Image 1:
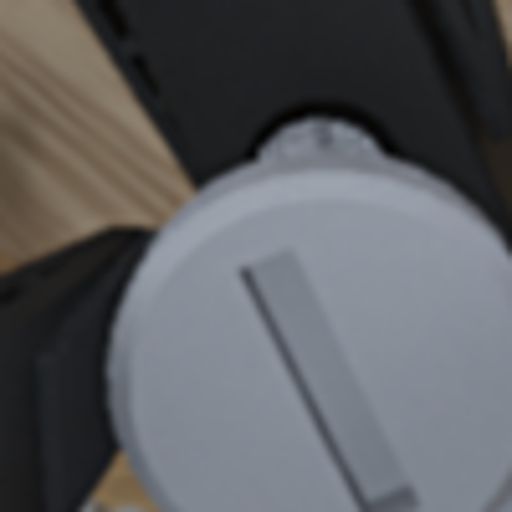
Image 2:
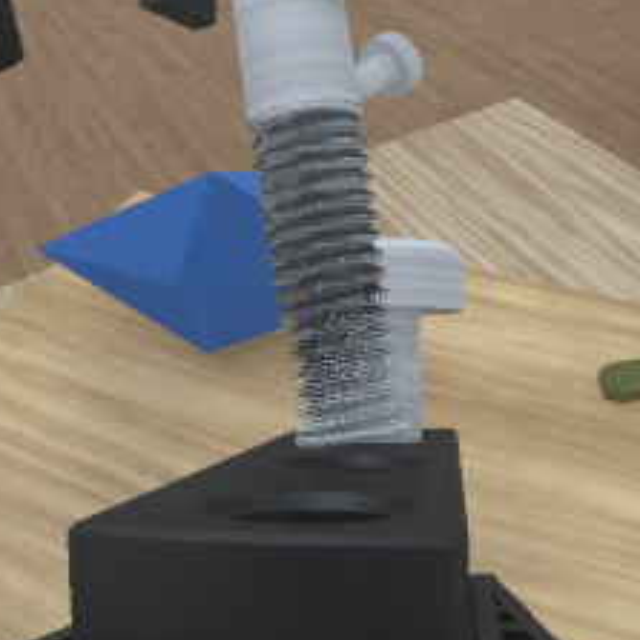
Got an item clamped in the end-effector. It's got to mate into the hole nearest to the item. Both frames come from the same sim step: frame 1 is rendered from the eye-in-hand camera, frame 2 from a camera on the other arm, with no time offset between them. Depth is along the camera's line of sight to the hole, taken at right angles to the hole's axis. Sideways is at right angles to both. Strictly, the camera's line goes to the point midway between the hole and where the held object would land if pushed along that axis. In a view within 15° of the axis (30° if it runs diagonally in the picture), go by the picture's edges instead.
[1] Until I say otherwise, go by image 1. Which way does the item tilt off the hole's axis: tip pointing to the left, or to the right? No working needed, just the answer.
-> left
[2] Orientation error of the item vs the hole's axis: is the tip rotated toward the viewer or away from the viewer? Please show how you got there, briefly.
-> Tip at (320,184)
50 mm back along its center line: (324,256)
If it were straight, that would be at (266,286)
The difference has a component of 51.1 px toward the viewer
At about 7.98 px/mm, that's 51.1 / 7.98 = 6.4 mm
Its tail end leans asin(6.4 / 50) = 7° that way, so its tip points away from the viewer
Answer: away
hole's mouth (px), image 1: (324,178)
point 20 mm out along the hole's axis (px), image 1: (306,213)
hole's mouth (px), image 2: (353,462)
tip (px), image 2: (353,438)
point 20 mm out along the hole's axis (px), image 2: (353,341)
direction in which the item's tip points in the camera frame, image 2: [0.16, 0.98, -0.10]
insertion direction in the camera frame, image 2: [0.00, 0.99, -0.10]
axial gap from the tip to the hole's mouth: 4.0 mm
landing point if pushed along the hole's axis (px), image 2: (354,462)
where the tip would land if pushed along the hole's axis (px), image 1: (324,178)
